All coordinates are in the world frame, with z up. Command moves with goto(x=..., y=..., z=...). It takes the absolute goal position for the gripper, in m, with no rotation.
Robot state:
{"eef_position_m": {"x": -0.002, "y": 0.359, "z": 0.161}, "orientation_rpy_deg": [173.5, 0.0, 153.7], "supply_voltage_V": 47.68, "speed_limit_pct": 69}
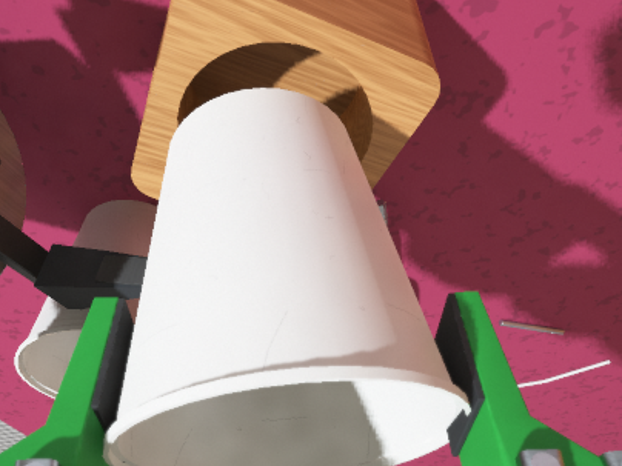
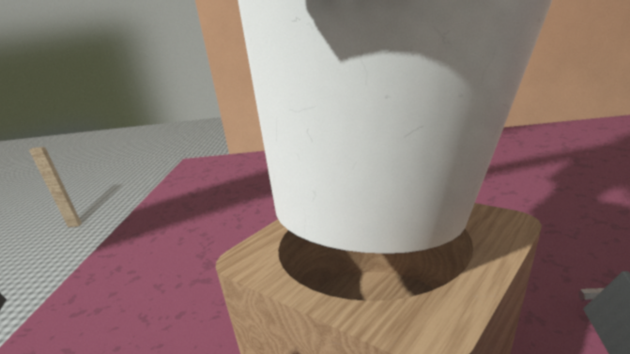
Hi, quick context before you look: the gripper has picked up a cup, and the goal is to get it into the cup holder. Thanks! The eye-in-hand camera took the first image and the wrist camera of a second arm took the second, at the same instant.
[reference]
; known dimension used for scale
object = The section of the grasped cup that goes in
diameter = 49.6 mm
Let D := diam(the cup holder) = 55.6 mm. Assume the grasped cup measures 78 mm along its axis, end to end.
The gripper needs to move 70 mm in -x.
goto(x=-0.072, y=0.359, z=0.161)
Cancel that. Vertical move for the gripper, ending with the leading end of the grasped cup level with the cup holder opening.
goto(x=-0.002, y=0.359, z=0.149)
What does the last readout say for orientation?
[173.5, 0.0, 153.7]
